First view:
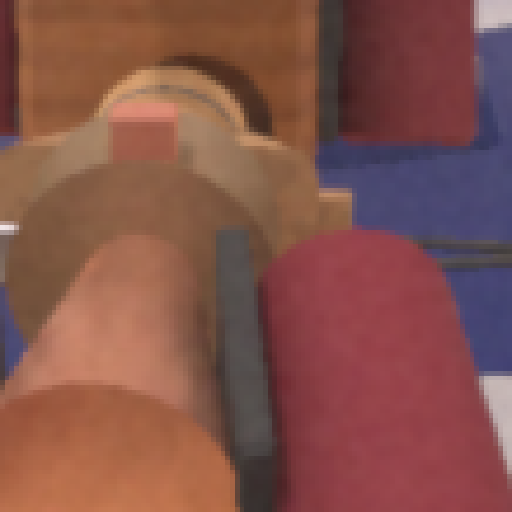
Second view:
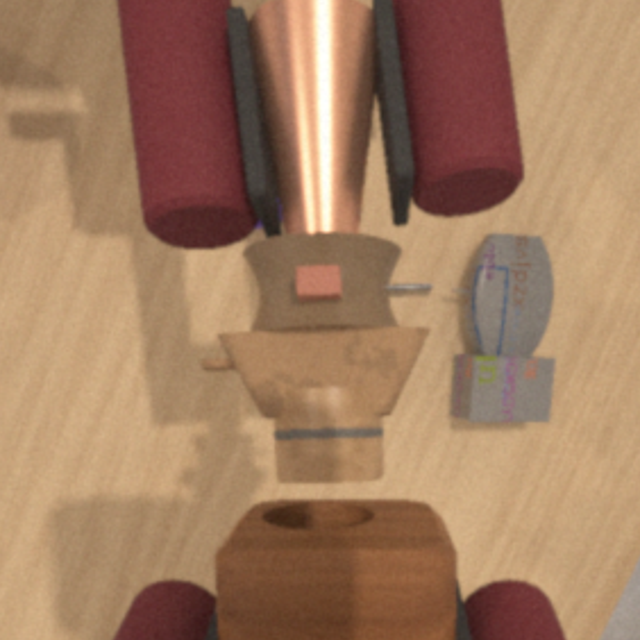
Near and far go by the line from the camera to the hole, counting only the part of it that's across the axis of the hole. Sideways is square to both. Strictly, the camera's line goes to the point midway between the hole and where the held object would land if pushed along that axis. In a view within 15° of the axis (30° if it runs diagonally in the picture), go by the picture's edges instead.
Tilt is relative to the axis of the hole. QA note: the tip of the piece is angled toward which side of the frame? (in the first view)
Left

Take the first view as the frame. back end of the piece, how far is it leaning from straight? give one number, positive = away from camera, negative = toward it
+7°

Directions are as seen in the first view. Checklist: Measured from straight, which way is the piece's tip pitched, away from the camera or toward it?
The tip is pitched 7° toward the camera.

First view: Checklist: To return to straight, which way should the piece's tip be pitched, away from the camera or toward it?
The tip should be pitched 7° away from the camera.

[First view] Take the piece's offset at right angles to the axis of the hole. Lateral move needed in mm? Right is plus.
1.8 mm

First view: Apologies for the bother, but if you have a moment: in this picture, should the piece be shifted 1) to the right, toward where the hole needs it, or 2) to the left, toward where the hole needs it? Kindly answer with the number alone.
1

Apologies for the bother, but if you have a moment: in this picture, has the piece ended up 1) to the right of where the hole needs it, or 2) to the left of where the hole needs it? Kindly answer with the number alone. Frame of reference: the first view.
2
